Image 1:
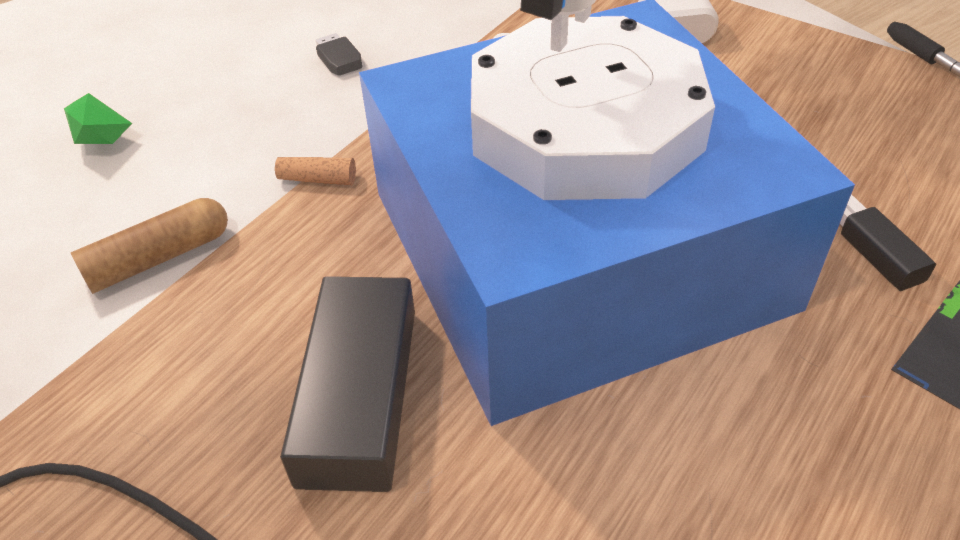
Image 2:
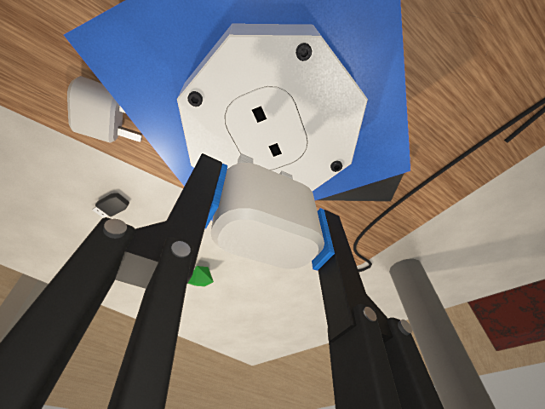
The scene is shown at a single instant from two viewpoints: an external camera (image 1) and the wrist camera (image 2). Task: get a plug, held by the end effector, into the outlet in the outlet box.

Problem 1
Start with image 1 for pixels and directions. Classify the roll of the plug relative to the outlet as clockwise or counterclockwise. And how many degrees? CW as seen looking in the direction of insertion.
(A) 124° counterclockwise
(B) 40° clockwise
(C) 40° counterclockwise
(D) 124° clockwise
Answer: C
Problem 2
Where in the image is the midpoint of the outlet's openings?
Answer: (591, 74)
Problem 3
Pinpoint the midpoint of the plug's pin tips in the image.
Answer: (570, 33)
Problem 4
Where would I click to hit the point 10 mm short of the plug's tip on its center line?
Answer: (572, 9)
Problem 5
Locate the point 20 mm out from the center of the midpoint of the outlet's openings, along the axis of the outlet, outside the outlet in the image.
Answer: (594, 28)
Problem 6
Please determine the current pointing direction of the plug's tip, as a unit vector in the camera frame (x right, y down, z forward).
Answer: [0.03, 0.68, 0.73]
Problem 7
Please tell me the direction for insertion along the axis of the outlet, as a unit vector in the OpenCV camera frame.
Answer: [0.03, 0.68, 0.73]
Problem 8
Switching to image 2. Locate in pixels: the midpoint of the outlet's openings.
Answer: (267, 133)
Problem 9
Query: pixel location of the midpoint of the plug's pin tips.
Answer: (265, 166)
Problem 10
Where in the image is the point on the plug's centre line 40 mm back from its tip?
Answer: (268, 227)
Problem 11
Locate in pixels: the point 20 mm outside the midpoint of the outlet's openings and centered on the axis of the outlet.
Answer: (269, 154)
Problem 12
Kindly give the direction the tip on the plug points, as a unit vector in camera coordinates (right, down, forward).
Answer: [-0.05, -0.69, 0.73]
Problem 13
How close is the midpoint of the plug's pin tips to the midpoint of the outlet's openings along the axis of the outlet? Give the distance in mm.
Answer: 17.5 mm
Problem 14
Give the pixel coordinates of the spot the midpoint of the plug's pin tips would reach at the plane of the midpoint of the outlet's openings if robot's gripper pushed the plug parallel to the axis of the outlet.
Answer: (264, 147)
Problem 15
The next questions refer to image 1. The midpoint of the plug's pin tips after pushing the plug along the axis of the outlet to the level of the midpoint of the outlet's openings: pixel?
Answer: (568, 72)
